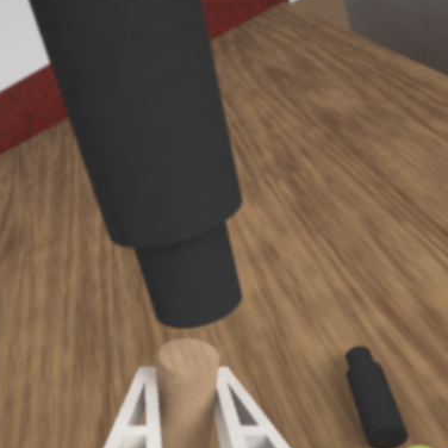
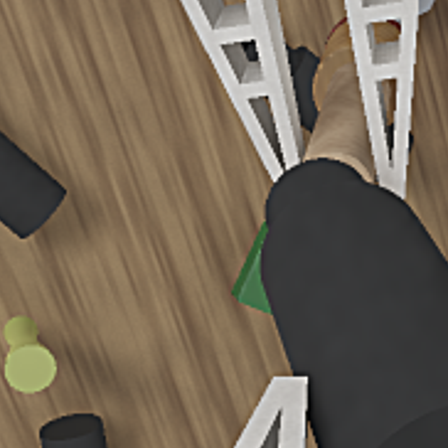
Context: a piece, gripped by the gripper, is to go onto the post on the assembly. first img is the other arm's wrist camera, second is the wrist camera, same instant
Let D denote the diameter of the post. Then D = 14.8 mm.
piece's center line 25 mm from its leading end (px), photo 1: [169, 197]
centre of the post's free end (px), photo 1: [188, 355]
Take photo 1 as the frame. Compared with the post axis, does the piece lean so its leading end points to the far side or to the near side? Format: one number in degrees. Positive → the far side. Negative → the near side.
-1
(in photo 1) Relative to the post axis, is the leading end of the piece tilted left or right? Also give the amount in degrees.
right, 17°
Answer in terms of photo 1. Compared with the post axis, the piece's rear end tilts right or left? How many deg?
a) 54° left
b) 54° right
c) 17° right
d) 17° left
d
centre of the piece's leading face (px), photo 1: [198, 304]
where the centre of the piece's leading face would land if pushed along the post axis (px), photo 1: [193, 363]
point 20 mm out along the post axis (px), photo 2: [323, 231]
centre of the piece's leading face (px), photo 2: [318, 208]
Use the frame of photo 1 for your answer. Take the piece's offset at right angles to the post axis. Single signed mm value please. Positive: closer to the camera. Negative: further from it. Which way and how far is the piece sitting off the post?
3
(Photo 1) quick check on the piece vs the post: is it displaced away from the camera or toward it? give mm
toward the camera, 3 mm
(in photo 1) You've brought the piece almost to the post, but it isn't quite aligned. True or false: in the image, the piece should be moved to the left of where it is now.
True
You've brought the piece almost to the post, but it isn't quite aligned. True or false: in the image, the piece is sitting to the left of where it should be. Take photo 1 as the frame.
False
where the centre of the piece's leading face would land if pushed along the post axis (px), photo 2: [327, 175]
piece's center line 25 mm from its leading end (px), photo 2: [349, 270]
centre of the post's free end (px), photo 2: [334, 188]
